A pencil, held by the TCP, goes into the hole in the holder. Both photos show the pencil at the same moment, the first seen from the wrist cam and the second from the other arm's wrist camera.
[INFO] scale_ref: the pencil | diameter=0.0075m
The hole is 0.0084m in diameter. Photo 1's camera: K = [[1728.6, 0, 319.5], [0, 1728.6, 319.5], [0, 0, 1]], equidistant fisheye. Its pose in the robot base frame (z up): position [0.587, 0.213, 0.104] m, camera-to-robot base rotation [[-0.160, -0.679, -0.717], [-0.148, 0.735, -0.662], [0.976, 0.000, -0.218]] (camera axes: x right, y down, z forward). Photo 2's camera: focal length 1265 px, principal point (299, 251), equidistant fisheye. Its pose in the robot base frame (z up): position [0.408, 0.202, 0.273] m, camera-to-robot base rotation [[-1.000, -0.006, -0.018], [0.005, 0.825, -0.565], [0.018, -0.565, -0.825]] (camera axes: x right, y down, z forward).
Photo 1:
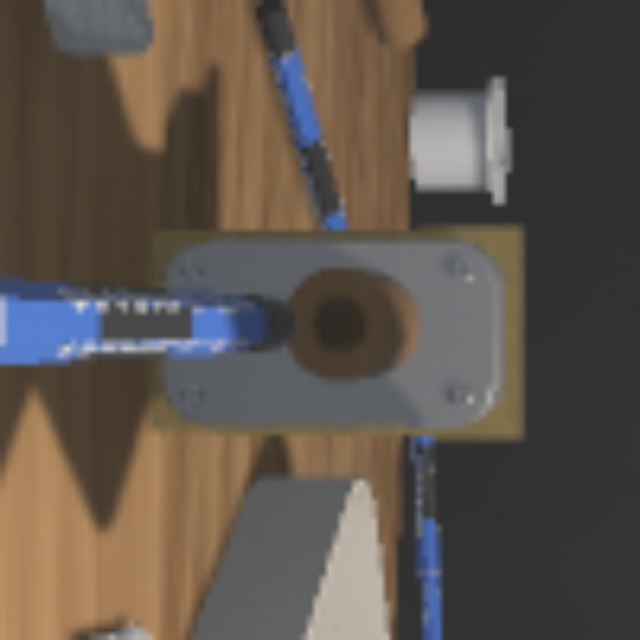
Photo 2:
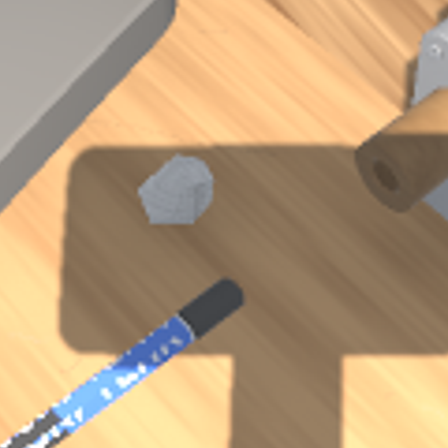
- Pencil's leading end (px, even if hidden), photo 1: (269, 323)
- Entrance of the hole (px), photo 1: (338, 324)
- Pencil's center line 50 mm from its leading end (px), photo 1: (158, 322)
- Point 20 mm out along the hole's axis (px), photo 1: (311, 324)
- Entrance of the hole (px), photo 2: (383, 177)
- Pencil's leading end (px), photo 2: (236, 289)
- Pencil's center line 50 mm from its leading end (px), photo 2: (50, 428)
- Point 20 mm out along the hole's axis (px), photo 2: (320, 225)
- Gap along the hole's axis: 44.6 mm
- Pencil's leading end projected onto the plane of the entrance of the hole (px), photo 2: (382, 178)
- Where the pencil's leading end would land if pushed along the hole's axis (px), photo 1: (336, 323)

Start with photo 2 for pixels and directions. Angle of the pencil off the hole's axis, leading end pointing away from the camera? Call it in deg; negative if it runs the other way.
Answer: 0

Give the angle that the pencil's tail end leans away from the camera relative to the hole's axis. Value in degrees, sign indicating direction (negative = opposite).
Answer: 0

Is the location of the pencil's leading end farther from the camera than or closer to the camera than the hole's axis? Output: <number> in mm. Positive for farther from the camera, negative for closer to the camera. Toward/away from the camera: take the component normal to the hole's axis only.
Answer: +0.4
